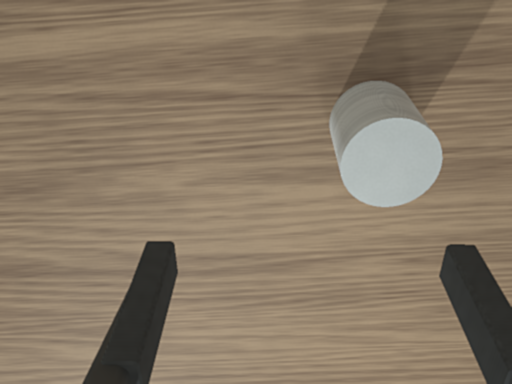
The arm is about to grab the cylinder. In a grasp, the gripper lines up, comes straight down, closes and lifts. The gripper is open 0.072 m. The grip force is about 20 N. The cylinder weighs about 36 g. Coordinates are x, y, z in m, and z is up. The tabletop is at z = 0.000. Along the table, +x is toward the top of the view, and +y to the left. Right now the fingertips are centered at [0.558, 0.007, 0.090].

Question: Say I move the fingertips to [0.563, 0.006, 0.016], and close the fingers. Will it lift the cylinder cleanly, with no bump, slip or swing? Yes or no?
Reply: No
